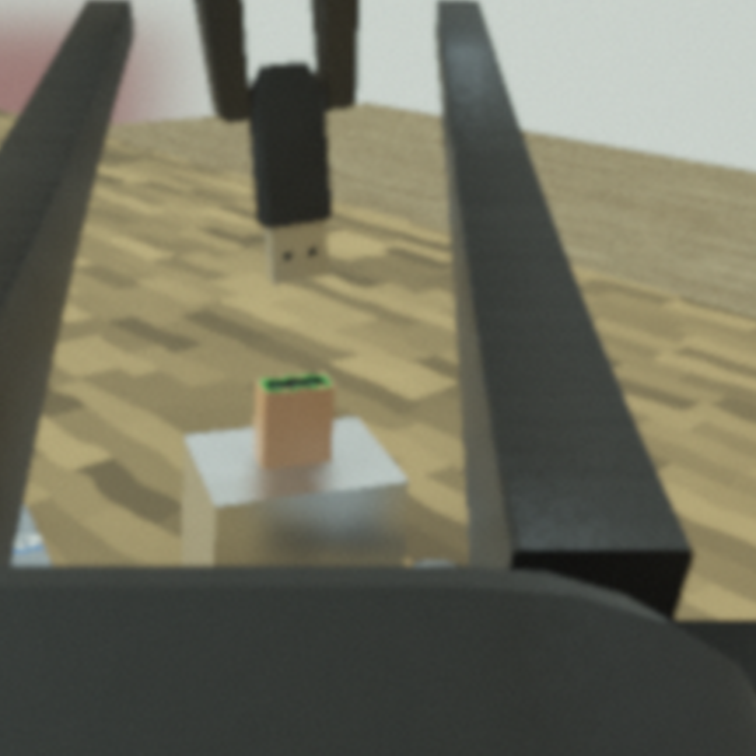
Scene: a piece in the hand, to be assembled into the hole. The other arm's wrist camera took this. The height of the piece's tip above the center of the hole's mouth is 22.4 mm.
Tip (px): (299, 277)
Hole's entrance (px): (295, 382)
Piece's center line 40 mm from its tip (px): (285, 84)
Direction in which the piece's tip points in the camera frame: [0.06, 0.99, 0.16]
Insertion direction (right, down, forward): [-0.04, 0.99, 0.13]
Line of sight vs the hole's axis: 68°
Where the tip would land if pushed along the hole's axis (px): (295, 382)
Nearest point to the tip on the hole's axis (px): (299, 277)
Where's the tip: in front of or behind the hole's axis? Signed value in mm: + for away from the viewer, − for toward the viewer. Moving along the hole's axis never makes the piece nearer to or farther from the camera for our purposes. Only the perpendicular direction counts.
0.1
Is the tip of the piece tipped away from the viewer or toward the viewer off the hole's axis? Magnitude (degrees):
Away, 2°
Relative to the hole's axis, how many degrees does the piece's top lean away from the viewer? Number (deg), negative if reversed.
-2
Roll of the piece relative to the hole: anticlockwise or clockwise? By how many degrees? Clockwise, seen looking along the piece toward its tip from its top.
Unclear from this view: somewhere between 10° clockwise and 18° anticlockwise. A closer look or another angle would help.
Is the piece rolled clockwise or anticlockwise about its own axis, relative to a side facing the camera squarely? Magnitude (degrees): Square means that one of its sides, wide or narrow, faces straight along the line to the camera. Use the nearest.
Can't tell exactly from this view: somewhere between 7° anticlockwise and 36° anticlockwise. I'd look again from closer, or from another side.
